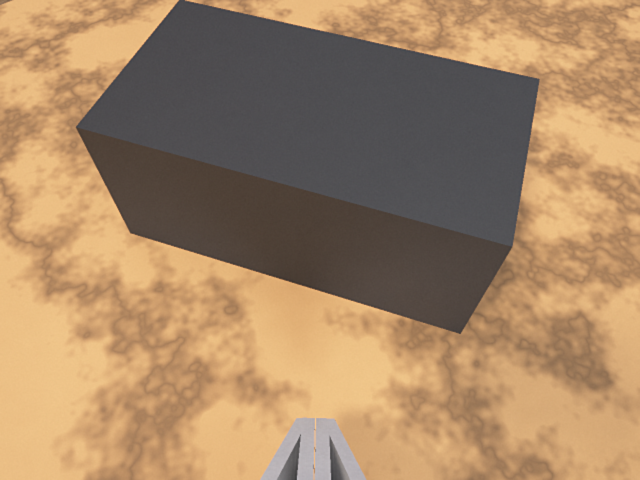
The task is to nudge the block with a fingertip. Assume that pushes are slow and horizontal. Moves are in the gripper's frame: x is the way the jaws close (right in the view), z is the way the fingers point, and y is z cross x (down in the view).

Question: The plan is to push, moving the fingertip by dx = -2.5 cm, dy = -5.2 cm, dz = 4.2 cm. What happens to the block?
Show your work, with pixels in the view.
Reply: The push goes from [314, 446] to [229, 186].
In the view, it goes mostly up.
The center of mass is at [317, 162].
The push's line passes left of the center of mass.
Pushing up, left of the center of mass, turns it clockwise.
Answer: It slides, and turns clockwise by about 20° (seen from above).
